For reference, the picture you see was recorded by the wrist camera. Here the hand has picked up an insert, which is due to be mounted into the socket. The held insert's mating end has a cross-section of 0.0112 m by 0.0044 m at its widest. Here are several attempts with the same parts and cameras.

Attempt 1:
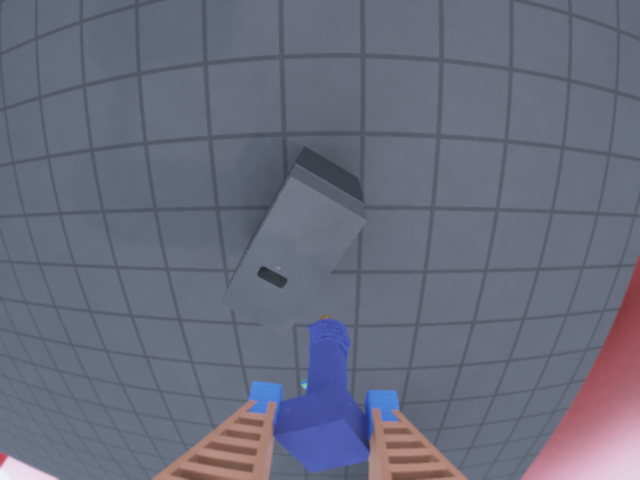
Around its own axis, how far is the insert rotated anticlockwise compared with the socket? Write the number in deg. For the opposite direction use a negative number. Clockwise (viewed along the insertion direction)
-33.0
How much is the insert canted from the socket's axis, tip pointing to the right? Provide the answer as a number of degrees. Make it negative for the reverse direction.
0.0
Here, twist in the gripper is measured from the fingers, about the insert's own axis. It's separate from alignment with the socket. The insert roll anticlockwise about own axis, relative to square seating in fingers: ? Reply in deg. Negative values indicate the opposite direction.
30.1
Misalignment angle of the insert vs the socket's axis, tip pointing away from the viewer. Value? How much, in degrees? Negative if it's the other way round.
0.0
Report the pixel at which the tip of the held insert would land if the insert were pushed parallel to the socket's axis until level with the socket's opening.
(329, 309)

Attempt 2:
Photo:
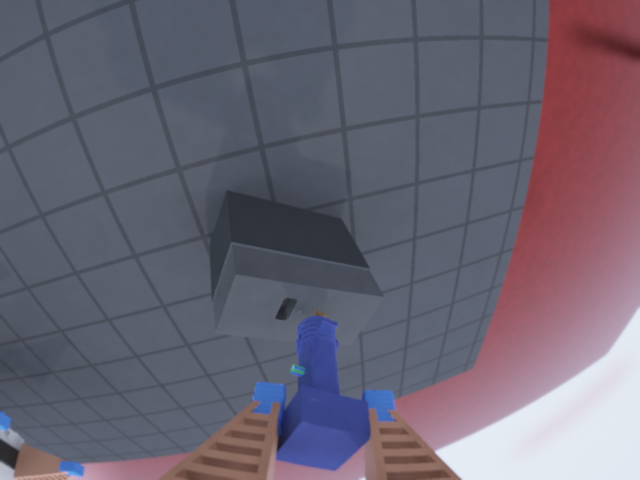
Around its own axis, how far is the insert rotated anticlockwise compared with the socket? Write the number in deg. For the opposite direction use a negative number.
-2.0
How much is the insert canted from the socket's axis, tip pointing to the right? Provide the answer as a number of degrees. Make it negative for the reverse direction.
11.2
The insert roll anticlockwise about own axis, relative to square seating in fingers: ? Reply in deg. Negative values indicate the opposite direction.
-21.1
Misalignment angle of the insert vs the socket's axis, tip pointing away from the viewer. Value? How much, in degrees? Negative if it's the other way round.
12.1
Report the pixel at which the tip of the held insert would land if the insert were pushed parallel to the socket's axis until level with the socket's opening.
(311, 310)

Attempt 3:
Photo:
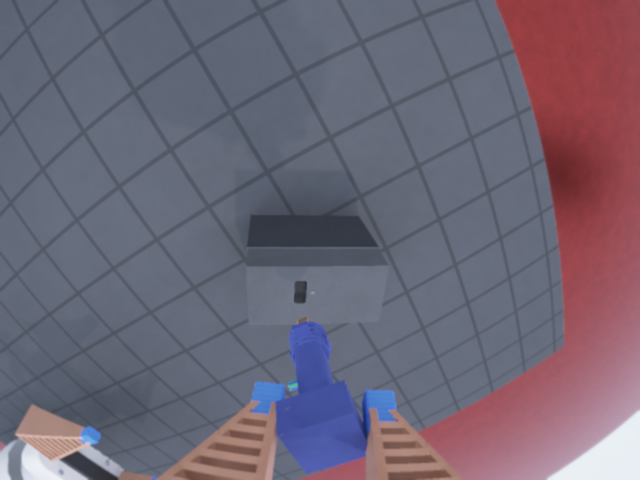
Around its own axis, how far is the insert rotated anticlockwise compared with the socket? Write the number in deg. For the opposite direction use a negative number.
21.9
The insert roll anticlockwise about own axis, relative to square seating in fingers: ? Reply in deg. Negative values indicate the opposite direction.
22.5
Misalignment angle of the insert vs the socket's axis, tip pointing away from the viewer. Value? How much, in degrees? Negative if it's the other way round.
3.1
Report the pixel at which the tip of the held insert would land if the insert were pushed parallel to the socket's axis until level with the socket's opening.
(300, 293)

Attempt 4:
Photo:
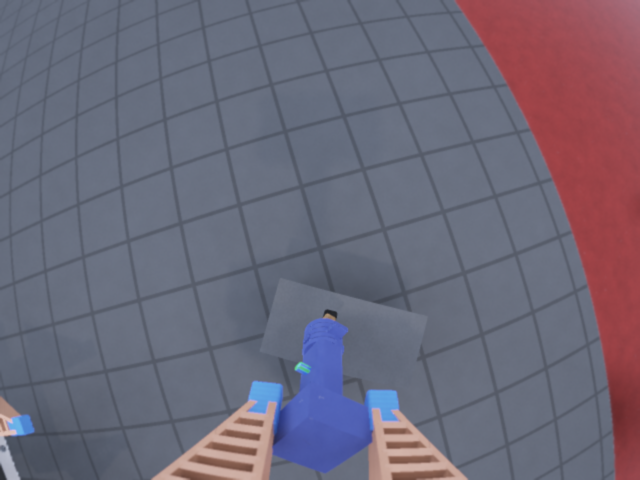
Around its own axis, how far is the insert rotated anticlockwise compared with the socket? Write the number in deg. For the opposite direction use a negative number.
-19.8
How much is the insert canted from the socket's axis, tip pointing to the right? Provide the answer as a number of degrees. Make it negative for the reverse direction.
1.3
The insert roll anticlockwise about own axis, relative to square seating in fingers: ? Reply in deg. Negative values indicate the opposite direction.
-30.1
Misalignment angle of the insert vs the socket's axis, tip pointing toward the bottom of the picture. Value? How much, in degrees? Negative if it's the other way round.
-34.9
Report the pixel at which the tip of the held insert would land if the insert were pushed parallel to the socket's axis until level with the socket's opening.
(323, 323)

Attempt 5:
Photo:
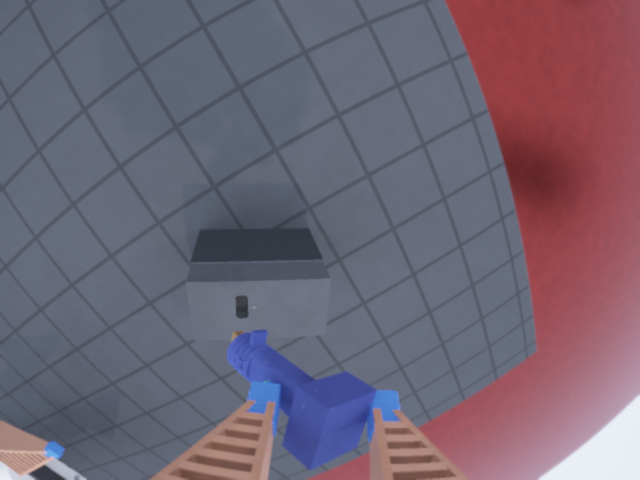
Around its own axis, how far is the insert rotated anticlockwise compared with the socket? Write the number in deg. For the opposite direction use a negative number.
-15.6
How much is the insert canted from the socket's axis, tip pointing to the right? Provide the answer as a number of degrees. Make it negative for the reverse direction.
-31.0
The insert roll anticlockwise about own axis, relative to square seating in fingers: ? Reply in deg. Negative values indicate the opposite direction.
-11.9
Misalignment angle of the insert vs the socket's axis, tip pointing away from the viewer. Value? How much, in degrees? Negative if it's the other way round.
7.1
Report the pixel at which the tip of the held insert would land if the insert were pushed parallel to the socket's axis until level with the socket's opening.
(235, 302)

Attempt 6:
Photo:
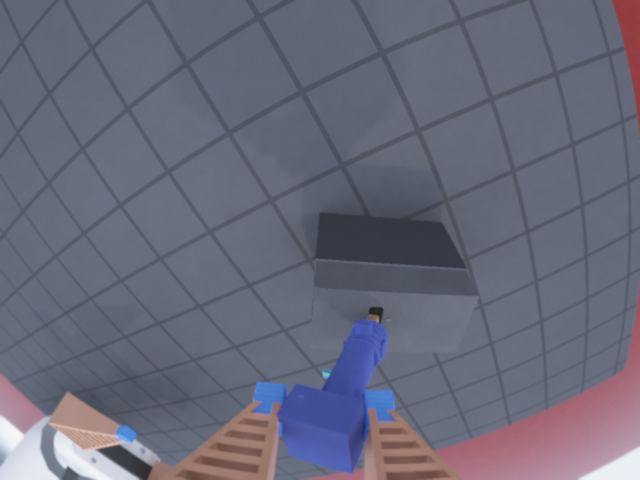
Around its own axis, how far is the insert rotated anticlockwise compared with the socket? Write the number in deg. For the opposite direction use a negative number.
10.9
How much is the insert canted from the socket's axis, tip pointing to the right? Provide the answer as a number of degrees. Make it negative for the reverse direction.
19.9
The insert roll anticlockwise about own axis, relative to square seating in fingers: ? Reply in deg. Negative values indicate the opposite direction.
10.7
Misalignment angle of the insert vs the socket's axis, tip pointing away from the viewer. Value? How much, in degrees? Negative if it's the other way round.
6.2
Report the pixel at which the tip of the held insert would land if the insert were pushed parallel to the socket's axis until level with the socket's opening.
(373, 321)
